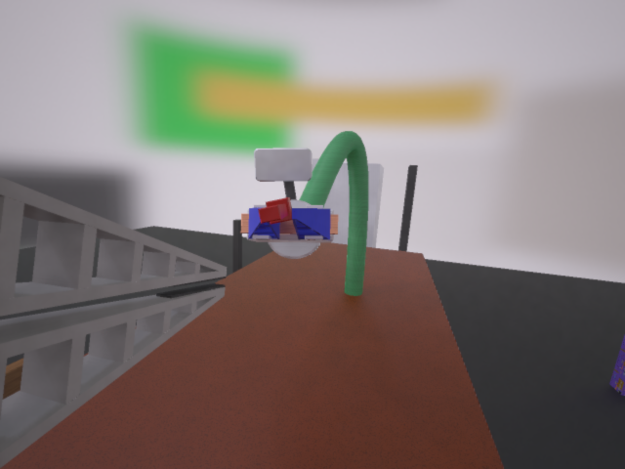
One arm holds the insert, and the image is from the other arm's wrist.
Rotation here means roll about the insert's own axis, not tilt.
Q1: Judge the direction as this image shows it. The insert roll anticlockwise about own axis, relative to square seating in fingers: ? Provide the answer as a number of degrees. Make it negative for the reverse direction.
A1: 12.0
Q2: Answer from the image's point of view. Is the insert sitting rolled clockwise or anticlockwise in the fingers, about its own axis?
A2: Anticlockwise
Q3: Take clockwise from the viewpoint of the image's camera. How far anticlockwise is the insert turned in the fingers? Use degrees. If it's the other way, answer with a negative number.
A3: 12.0
